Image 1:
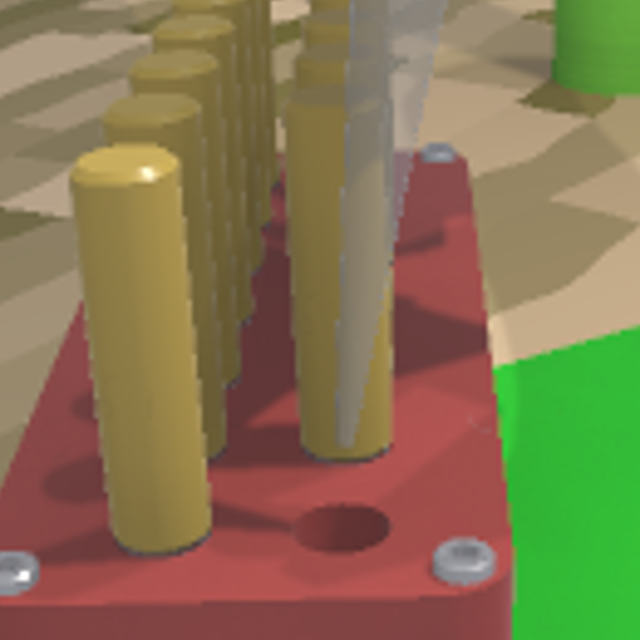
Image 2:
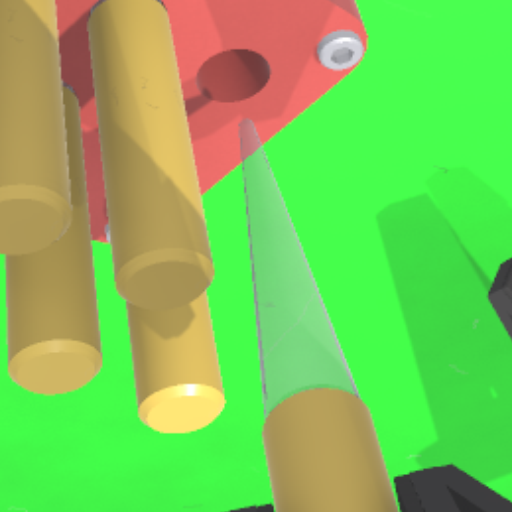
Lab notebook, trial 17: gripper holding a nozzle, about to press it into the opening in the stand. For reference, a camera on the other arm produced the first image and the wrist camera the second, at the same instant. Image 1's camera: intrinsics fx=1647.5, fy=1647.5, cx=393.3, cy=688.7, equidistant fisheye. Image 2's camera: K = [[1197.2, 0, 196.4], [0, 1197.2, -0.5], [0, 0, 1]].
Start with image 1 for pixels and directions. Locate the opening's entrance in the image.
(341, 528)
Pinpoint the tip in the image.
(343, 443)
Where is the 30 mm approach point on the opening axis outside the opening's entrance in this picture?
(329, 279)
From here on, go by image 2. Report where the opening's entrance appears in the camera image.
(233, 76)
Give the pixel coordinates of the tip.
(245, 124)
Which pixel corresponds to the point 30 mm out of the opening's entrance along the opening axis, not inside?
(270, 240)
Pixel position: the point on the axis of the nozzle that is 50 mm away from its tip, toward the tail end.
(309, 395)
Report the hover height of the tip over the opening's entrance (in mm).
10 mm
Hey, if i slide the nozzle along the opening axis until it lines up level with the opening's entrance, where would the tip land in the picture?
(233, 72)
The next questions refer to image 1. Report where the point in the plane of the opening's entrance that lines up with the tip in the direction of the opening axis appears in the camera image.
(347, 525)
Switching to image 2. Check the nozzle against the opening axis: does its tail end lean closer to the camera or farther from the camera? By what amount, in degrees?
Closer, 13.6°
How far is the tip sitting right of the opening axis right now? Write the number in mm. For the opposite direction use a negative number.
0
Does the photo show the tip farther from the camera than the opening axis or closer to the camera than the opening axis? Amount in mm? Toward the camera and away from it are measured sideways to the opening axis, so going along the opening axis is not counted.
Closer, 1 mm
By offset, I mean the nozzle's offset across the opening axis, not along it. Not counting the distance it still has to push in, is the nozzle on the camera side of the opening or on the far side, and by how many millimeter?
On the camera side, 1 mm.
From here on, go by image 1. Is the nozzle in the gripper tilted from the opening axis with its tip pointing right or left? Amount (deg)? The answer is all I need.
Left, 9.0°
